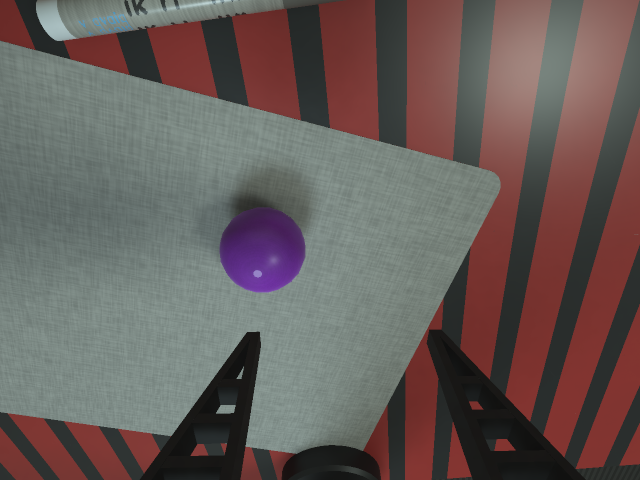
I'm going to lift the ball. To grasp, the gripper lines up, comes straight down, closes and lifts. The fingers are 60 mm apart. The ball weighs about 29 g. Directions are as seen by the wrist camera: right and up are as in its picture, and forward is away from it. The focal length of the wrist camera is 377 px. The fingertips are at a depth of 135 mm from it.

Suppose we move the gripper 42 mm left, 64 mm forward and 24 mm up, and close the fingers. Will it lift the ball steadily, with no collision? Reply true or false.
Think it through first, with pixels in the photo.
Open fingertips: (200, 261) and (313, 260)
Their height above the table: 28 mm
Way in: clear.
The fingers overlap it by 17 mm from their tips.
Width at the pads: 42 mm
Once gripped, the pads press on it about 10° from head-on.
Weight: about 29 g
Center of mass: (263, 249), 4 mm horizontally from the middle of where it's gripped
The pads can hold that.
Answer: true
